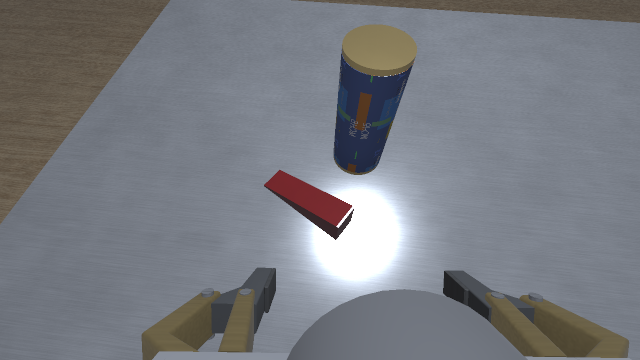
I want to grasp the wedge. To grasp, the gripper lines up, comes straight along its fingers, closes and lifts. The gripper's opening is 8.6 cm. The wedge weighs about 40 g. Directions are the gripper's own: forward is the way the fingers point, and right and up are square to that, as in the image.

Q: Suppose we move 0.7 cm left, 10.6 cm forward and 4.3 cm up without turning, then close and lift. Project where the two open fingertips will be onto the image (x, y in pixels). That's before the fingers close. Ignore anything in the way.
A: (287, 179) and (383, 180)

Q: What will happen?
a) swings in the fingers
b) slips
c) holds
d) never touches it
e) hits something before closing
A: d

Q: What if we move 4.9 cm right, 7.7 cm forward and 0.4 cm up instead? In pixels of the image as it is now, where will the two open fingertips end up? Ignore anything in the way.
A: (353, 231) and (461, 233)

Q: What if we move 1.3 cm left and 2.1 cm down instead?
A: (251, 318) and (416, 320)

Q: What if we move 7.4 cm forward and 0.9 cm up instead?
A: (291, 225) and (400, 226)

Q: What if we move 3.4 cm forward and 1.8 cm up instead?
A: (285, 227) and (420, 229)
